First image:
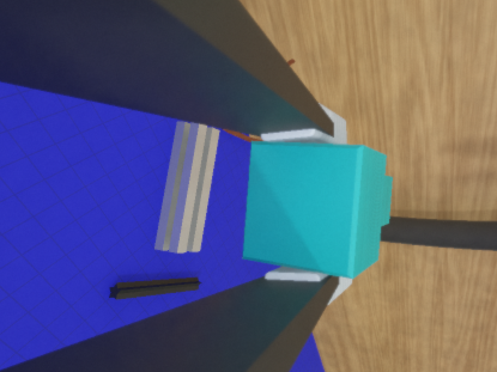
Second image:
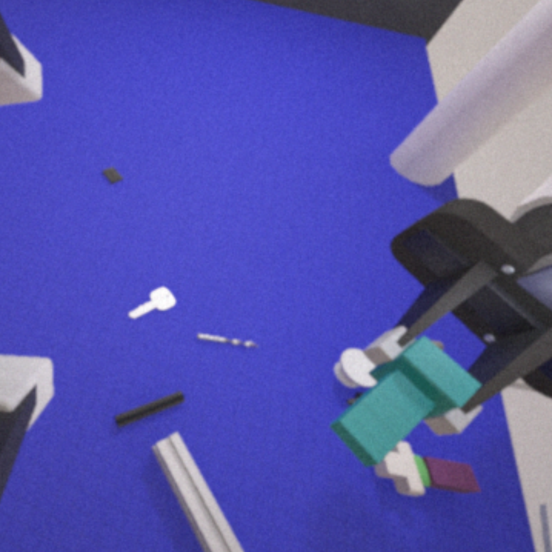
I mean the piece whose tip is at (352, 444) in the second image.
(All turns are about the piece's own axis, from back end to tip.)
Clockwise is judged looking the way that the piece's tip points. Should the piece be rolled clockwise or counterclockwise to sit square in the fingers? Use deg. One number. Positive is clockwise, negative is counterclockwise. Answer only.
-7
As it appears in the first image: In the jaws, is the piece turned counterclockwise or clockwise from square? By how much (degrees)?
7° clockwise
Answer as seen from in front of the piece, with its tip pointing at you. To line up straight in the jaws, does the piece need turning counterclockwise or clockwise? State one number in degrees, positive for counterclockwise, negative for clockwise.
-7
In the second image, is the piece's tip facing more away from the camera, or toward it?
toward
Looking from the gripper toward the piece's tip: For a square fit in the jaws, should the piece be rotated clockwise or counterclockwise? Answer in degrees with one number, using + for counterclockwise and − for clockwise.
7
